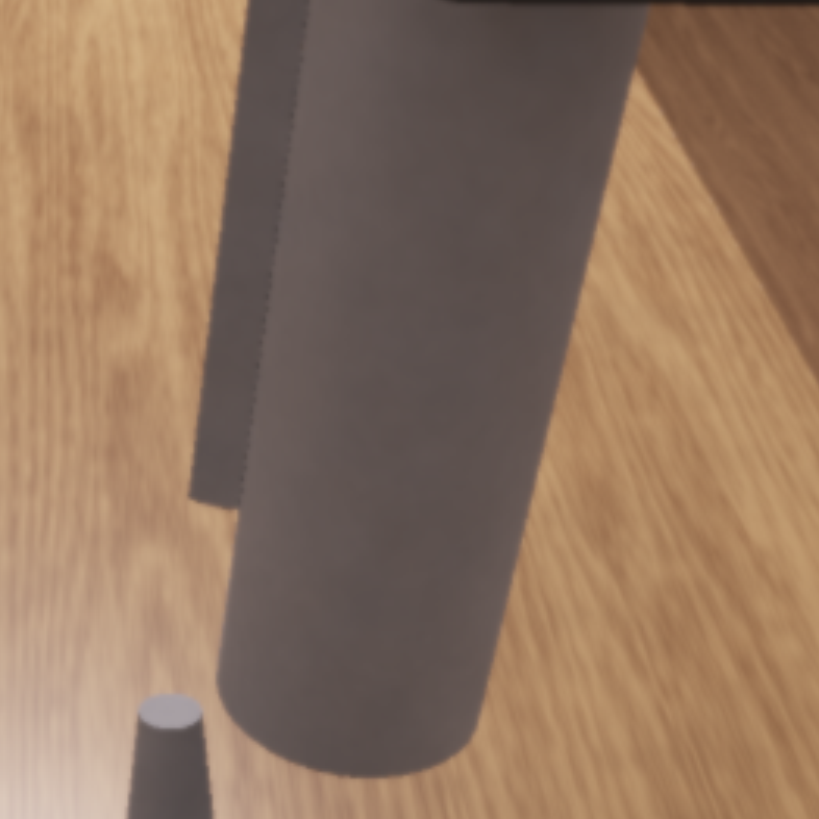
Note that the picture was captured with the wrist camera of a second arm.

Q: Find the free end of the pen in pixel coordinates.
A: (170, 710)

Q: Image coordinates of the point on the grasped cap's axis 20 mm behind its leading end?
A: (412, 353)

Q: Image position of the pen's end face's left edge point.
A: (138, 709)

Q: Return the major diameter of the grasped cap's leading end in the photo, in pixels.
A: 267

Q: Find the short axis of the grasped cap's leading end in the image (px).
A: 162

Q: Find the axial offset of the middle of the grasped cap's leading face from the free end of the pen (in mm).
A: 1.0

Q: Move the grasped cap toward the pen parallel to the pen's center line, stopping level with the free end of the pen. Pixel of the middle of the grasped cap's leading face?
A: (347, 711)

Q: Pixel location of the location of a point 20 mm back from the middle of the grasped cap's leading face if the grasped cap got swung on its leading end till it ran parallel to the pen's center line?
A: (368, 331)

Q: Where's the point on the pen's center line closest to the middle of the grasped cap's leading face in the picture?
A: (170, 694)

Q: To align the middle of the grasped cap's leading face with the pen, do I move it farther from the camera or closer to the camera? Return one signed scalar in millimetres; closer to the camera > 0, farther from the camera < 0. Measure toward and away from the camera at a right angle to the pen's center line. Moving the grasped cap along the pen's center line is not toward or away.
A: 0.4

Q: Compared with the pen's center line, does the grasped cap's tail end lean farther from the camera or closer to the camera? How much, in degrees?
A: 5 deg closer

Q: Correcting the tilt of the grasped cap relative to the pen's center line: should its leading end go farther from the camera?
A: no

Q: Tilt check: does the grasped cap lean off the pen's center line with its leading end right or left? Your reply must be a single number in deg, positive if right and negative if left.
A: -6
